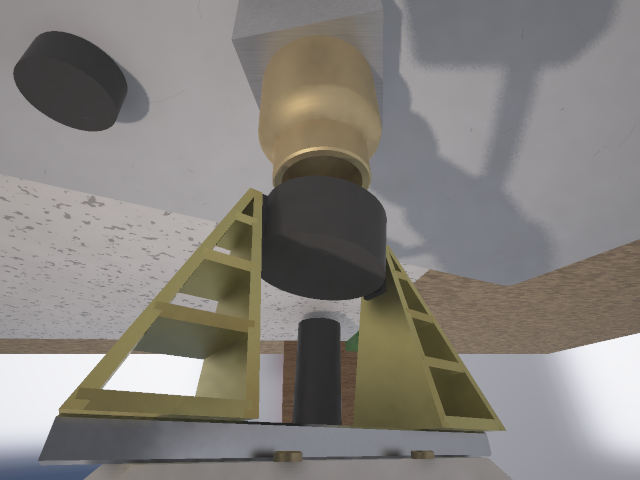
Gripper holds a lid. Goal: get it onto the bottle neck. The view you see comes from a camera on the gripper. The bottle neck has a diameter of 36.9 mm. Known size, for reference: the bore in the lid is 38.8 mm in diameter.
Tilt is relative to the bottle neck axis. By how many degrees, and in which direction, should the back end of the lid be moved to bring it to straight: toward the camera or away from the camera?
5°, away from the camera

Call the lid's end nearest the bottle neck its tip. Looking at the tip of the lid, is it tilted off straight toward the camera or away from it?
Away

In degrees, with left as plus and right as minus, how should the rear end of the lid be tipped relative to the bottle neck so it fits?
-9°

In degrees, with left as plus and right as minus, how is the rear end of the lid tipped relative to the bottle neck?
+9°

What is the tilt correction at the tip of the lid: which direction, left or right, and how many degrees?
Left, 9°

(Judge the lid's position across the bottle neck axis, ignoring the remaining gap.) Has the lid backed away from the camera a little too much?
No
